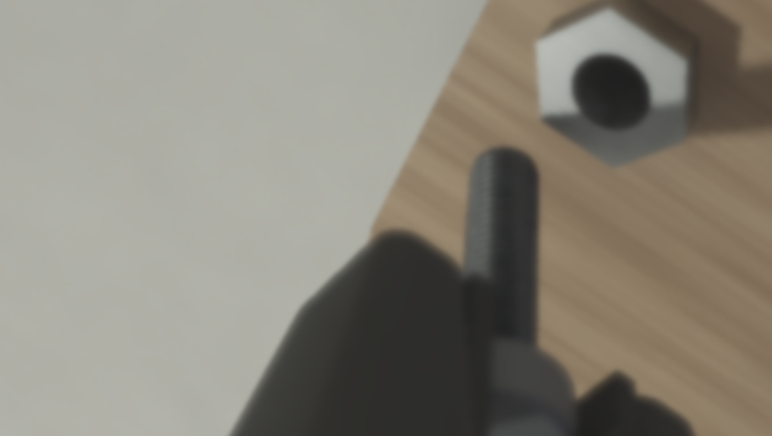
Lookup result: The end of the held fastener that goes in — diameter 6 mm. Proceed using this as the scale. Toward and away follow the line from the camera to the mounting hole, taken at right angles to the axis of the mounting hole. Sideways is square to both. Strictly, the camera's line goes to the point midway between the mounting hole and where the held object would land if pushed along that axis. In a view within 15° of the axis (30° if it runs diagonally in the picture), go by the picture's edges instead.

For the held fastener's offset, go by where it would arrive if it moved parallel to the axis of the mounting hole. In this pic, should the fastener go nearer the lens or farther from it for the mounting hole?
Nearer
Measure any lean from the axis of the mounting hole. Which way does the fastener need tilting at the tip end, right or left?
Right
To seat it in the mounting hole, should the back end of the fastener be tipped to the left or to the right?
left
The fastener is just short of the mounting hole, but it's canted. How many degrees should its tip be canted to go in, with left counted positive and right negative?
-18.7°
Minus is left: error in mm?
-3 mm
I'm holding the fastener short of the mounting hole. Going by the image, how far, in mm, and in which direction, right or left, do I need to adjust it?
3 mm, right
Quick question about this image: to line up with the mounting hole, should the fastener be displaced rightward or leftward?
It should be displaced rightward.
